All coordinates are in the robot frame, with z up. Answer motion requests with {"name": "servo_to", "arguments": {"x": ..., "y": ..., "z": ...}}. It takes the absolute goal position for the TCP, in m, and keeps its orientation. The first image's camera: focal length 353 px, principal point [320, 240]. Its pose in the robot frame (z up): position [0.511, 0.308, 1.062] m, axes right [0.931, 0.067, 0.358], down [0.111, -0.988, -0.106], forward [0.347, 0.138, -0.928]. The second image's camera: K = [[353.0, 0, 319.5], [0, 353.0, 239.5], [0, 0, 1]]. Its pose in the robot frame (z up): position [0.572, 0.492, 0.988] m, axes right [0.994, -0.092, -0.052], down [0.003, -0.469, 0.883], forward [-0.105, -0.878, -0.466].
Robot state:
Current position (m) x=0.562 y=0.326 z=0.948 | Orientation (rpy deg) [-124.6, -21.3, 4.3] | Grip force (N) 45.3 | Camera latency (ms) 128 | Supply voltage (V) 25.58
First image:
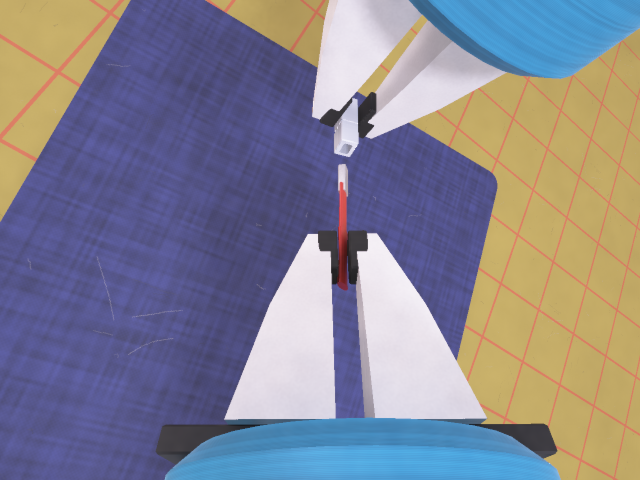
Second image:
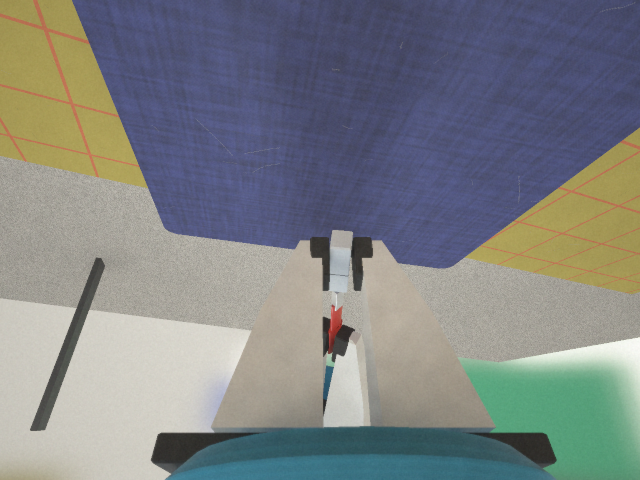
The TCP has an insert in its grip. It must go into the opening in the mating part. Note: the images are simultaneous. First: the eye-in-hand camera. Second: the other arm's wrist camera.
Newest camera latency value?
128 ms
